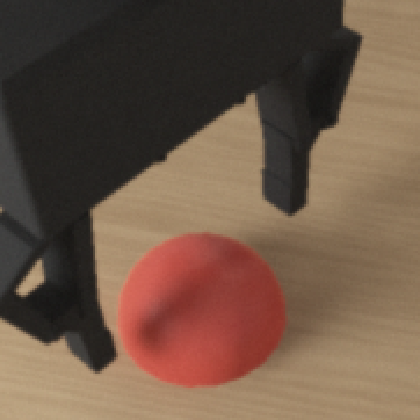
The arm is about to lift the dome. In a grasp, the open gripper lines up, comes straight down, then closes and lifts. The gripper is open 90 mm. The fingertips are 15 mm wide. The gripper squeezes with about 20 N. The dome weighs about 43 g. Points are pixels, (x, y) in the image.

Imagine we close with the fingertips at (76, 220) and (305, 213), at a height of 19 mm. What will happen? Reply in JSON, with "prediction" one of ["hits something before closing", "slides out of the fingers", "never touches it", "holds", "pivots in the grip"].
{"prediction": "never touches it"}
